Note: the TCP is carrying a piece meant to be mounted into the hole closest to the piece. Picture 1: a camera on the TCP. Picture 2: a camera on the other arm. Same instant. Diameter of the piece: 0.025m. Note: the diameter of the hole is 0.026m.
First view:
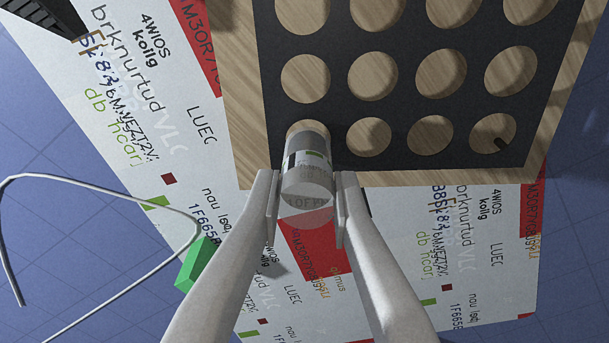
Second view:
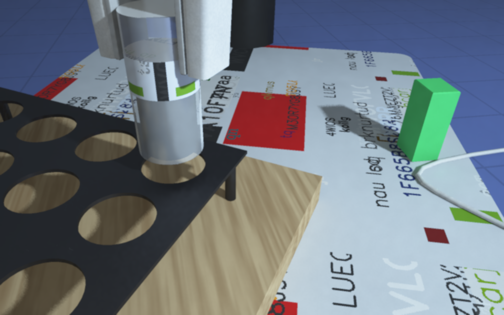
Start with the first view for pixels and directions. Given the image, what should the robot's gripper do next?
It's lined up and straight, so guide it straight in.
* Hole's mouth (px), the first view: [308, 140]
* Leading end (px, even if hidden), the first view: [307, 146]
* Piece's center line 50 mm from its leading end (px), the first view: [306, 201]
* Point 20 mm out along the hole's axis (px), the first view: [307, 157]
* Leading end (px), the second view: [172, 148]
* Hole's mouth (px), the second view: [173, 164]
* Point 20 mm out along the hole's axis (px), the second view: [168, 121]
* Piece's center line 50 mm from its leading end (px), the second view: [158, 20]
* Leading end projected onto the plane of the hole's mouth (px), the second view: [173, 164]
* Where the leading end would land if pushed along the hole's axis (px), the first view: [308, 140]
